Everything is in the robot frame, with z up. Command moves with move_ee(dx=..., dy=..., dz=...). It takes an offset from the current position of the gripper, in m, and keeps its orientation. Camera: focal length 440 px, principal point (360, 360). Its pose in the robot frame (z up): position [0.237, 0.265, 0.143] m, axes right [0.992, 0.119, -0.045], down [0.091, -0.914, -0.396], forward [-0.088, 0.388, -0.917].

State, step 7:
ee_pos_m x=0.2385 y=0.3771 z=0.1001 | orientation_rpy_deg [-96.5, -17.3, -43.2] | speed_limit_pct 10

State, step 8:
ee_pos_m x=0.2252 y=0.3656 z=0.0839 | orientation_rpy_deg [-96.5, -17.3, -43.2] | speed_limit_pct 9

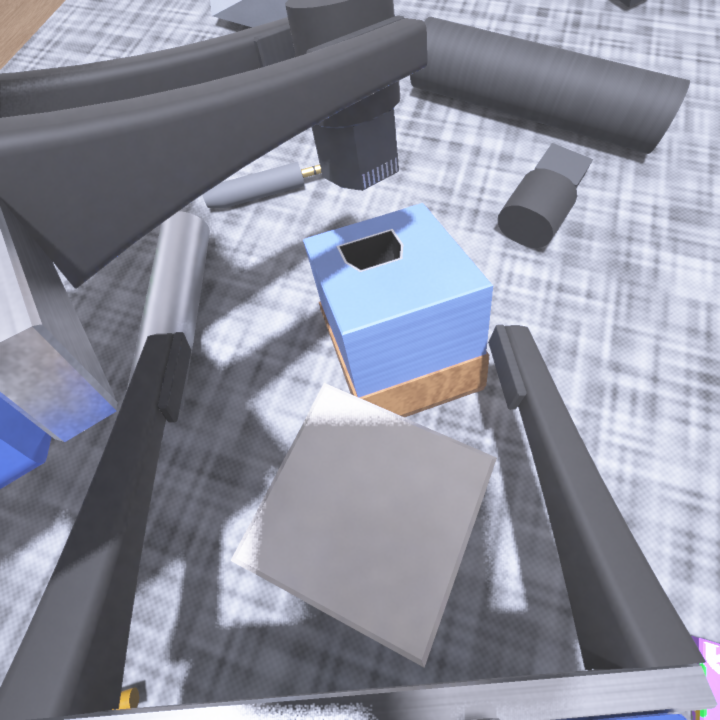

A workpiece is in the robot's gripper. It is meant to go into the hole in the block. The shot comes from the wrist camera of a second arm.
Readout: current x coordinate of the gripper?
0.2252 m

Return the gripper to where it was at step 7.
move_ee(dx=0.0133, dy=0.0115, dz=0.0162)
